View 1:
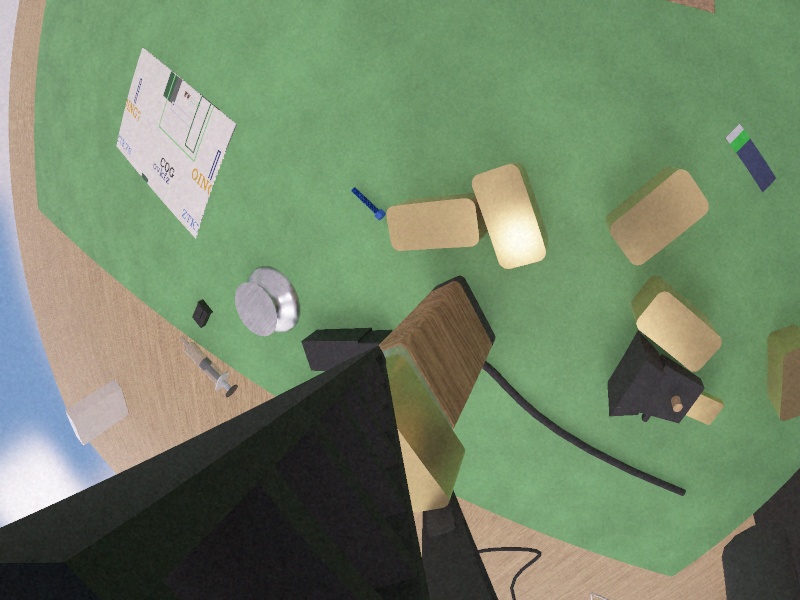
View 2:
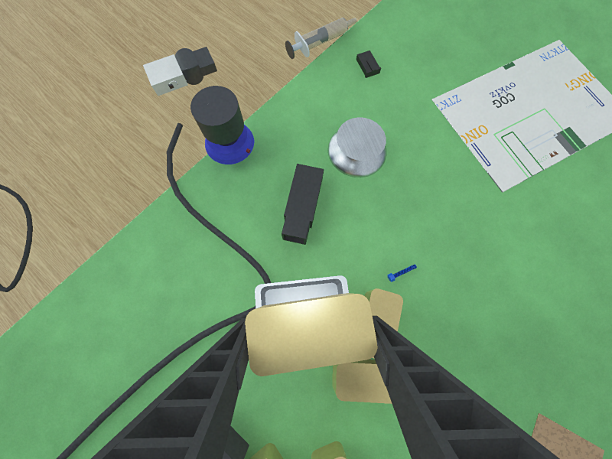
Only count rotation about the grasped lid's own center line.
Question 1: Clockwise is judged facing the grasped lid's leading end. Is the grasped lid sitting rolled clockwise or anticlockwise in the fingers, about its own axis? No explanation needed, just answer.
clockwise
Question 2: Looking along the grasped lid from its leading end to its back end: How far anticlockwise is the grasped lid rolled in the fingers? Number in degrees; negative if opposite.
-7
